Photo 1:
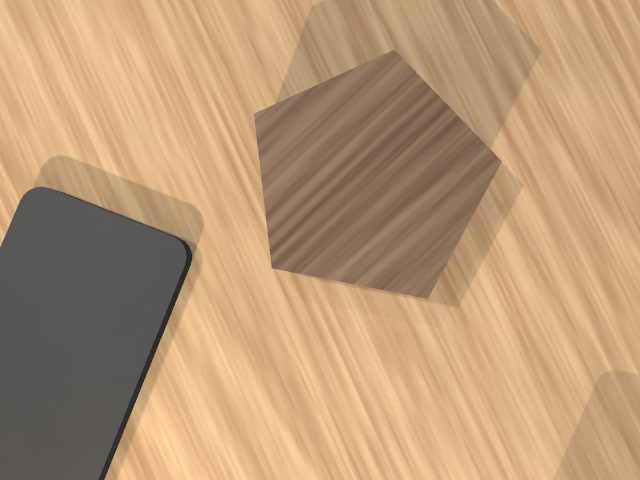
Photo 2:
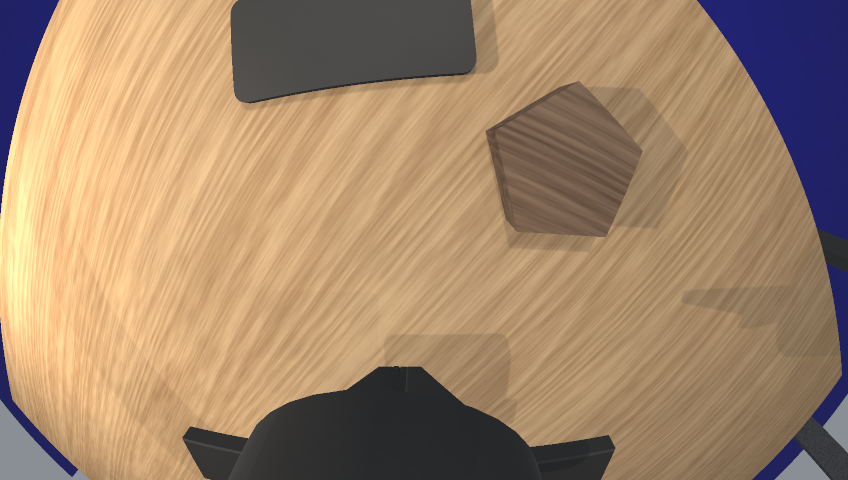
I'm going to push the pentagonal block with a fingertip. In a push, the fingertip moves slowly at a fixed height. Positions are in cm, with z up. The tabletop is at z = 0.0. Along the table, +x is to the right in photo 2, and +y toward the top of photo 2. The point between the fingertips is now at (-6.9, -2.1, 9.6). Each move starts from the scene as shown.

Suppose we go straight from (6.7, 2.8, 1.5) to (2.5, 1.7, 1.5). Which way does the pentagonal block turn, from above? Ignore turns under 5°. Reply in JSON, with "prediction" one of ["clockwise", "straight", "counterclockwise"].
{"prediction": "clockwise"}

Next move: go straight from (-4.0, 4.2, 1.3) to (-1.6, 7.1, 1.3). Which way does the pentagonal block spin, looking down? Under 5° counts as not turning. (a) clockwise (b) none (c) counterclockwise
a

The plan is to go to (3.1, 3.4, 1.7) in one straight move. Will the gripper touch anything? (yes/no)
yes

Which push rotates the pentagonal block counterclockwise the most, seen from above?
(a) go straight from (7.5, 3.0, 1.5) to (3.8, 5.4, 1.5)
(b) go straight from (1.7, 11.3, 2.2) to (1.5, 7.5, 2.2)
(a)

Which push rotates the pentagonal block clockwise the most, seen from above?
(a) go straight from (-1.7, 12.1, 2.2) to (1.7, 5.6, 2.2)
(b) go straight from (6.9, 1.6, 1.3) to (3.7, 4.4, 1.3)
(a)

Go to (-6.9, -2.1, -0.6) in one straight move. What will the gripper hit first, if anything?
The table

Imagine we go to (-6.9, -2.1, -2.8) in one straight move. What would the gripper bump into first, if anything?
The table

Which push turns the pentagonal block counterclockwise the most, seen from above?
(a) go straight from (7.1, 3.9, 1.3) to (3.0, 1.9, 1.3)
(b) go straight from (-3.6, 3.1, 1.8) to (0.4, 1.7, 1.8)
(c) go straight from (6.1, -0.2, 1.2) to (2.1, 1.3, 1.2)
(b)
